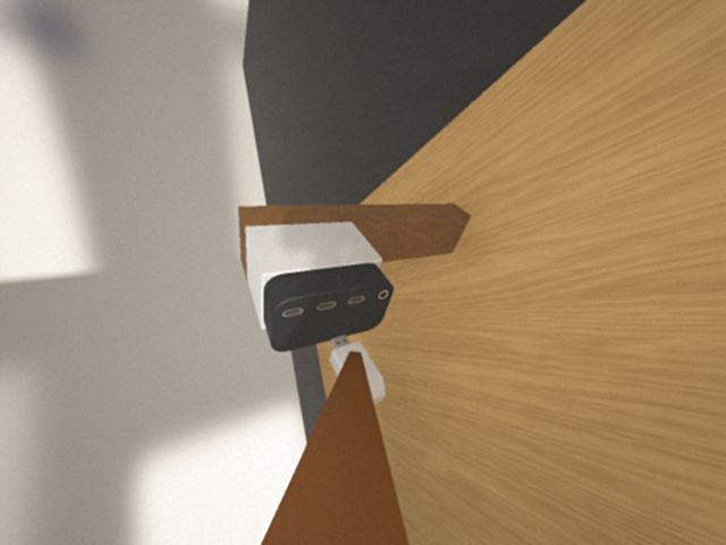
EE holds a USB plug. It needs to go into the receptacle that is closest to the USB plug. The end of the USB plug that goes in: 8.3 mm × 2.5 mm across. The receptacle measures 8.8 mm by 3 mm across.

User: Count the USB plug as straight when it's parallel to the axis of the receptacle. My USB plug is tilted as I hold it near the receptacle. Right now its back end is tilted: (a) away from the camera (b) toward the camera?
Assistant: a
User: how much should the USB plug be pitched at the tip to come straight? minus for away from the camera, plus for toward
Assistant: -3°
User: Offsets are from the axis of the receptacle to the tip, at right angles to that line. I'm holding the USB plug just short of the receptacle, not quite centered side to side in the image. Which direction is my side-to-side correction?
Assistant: Rightward.
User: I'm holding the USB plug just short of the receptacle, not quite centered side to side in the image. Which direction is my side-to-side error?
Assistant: Leftward.
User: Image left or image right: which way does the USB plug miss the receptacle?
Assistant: Image left
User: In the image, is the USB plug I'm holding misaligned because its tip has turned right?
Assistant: No
